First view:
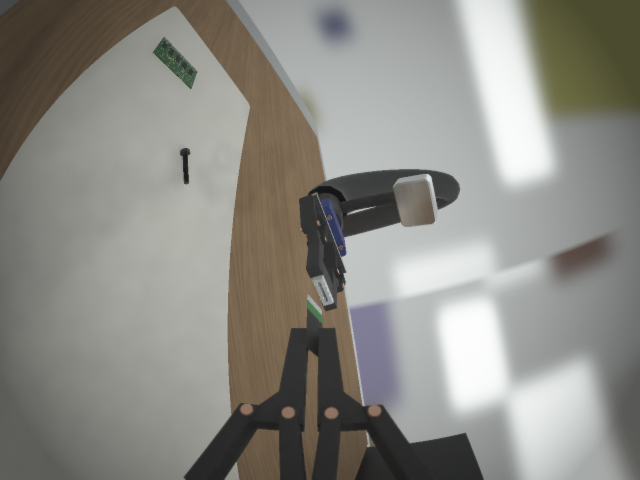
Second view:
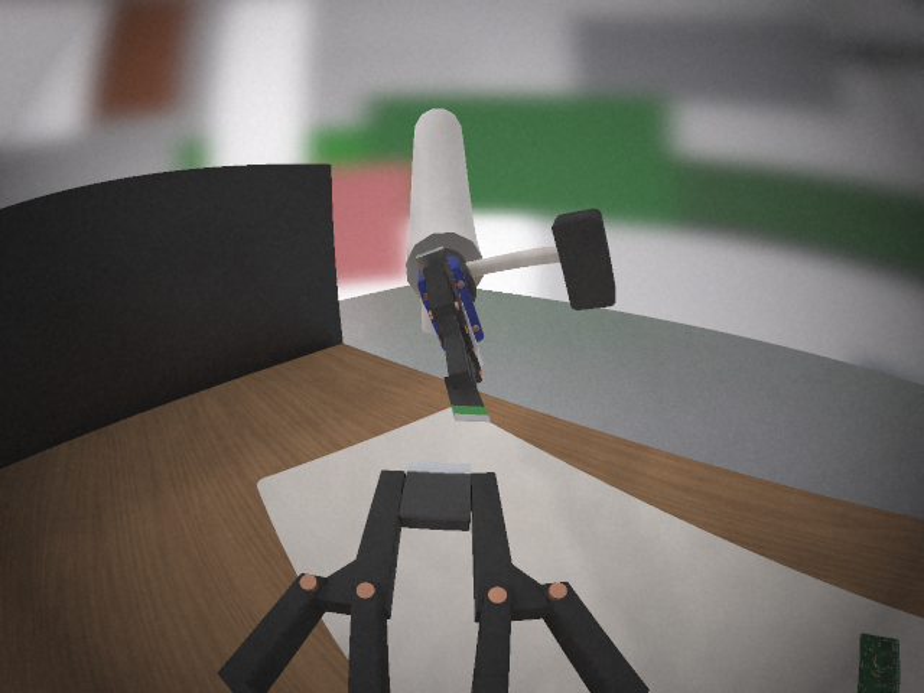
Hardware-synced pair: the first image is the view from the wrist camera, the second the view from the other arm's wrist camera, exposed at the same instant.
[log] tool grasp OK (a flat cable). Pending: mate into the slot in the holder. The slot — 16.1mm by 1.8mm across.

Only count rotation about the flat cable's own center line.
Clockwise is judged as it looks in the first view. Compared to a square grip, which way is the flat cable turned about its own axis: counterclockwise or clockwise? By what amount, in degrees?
29.2° counterclockwise

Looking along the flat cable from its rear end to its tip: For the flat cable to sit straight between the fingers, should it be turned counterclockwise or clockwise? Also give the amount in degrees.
29.2° clockwise

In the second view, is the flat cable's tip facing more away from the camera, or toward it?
Toward
